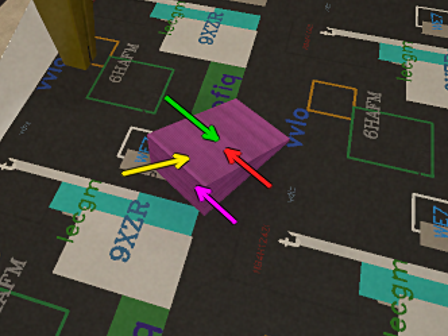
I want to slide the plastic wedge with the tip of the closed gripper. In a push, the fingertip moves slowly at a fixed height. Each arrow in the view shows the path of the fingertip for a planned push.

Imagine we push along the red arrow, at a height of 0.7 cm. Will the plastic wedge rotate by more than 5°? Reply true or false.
true
